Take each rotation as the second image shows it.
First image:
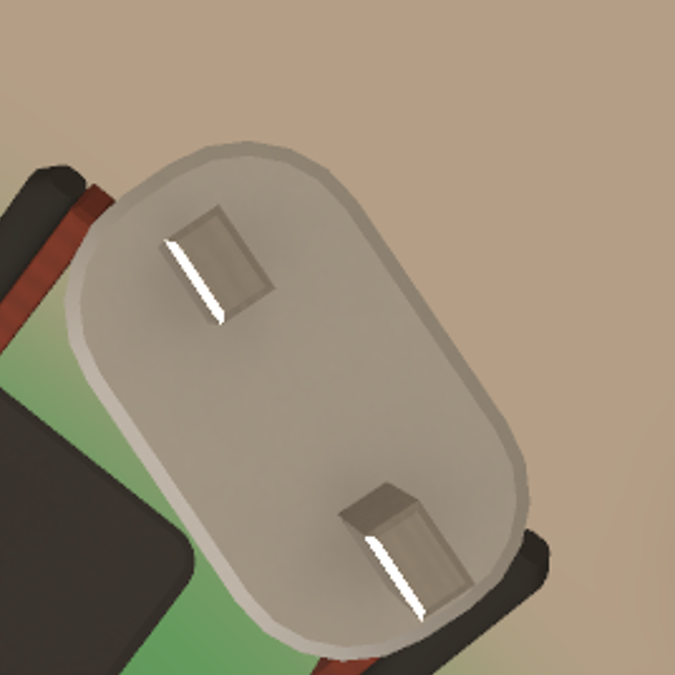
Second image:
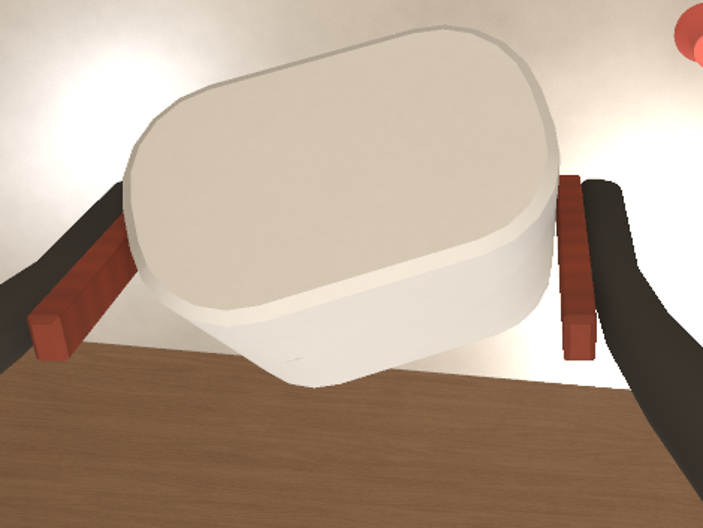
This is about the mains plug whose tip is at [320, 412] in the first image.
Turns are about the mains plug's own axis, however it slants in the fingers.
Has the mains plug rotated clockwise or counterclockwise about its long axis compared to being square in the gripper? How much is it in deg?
counterclockwise, 18°
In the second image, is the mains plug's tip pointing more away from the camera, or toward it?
away
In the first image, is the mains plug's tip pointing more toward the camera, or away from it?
toward
